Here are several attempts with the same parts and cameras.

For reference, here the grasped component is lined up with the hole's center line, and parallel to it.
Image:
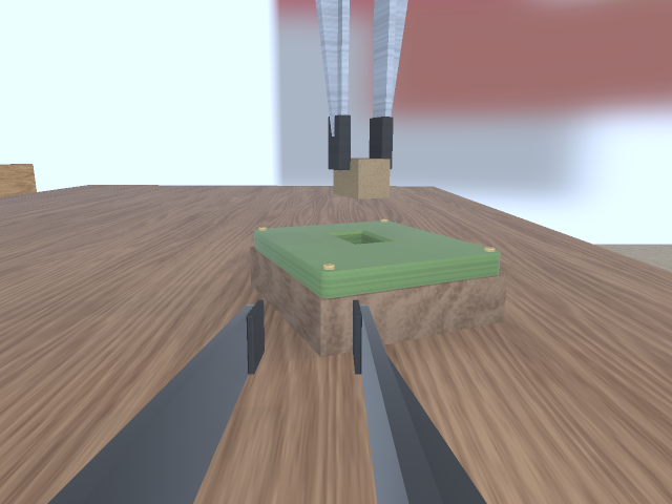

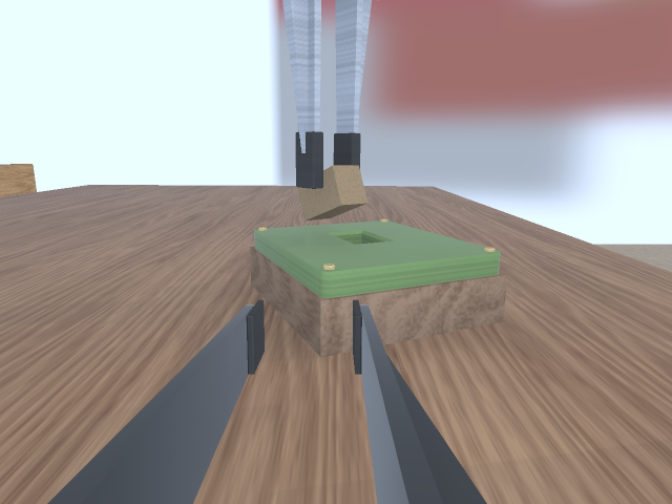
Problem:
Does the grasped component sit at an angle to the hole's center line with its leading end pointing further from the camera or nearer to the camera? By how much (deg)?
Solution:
nearer, 16.3°
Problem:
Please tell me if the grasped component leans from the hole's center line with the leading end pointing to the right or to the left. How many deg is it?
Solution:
right, 13.6°
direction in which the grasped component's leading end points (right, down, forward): [0.22, 0.97, -0.07]
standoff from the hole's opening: 17.6 mm

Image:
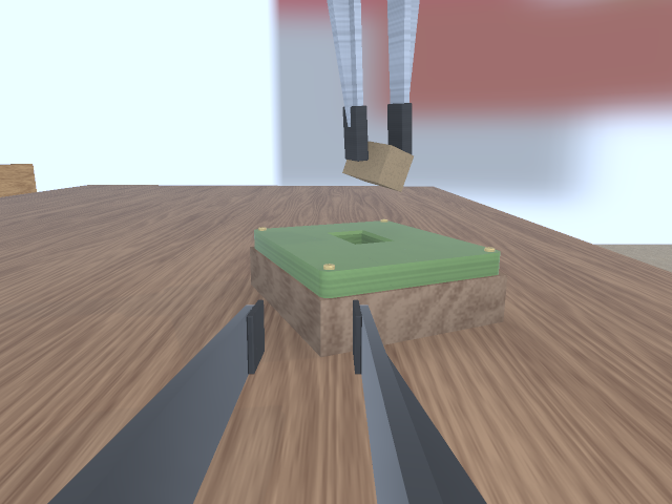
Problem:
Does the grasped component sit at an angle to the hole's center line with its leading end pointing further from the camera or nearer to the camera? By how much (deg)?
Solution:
nearer, 6.3°
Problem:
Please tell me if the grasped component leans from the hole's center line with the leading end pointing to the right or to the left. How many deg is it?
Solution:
left, 18.1°
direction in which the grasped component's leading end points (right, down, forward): [-0.32, 0.94, 0.12]
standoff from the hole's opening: 34.3 mm

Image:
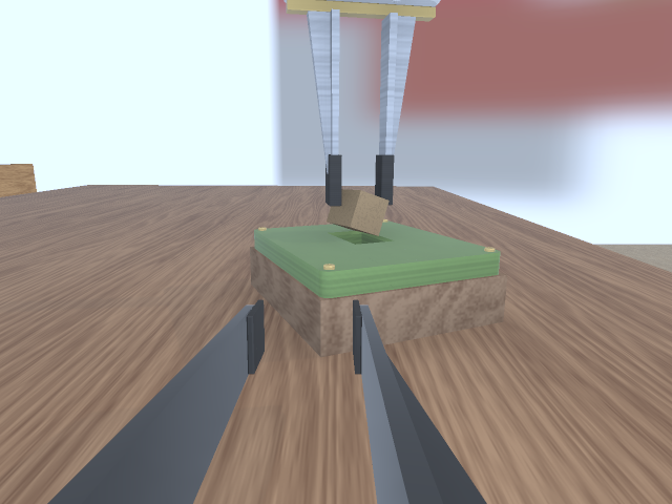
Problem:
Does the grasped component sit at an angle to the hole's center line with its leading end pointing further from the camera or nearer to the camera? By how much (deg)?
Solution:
nearer, 11.8°
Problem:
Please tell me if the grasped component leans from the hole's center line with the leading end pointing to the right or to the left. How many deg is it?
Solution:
left, 15.8°
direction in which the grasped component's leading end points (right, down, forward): [-0.29, 0.96, 0.02]
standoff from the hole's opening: 4.6 mm

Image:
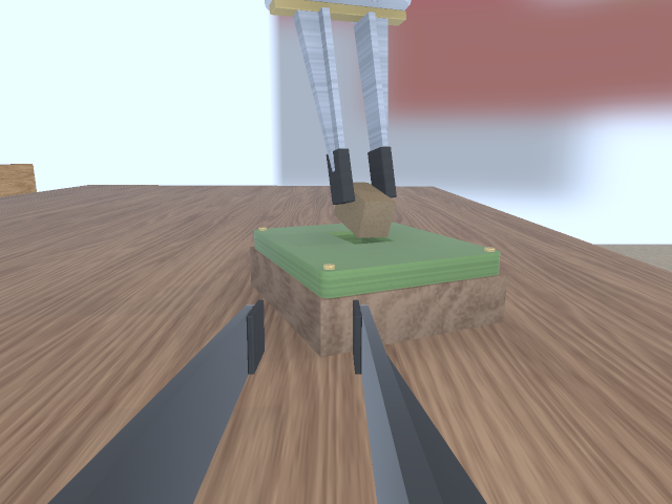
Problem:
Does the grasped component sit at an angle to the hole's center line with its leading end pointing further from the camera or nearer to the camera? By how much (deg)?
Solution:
further, 11.8°
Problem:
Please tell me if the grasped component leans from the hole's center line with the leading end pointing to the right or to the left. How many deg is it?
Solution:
left, 10.5°
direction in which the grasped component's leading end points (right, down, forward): [-0.18, 0.89, 0.42]
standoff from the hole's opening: 7.2 mm

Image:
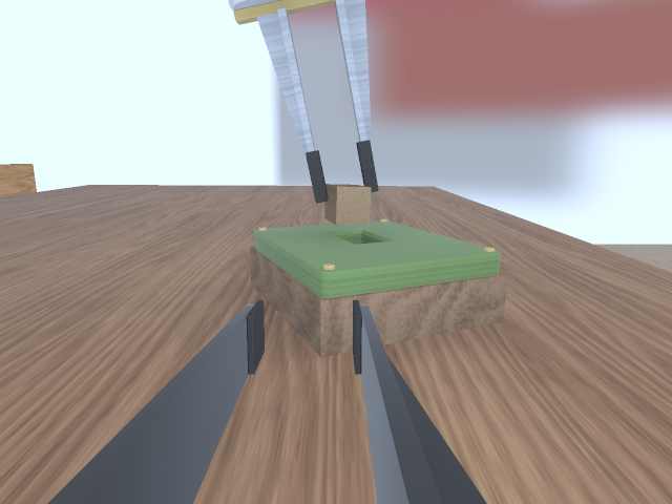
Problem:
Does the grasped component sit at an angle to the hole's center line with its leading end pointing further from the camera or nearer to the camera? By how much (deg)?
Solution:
nearer, 2.1°
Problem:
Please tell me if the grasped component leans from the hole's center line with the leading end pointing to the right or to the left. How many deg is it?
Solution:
left, 1.5°
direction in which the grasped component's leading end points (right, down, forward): [-0.03, 0.98, 0.18]
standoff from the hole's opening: 9.2 mm
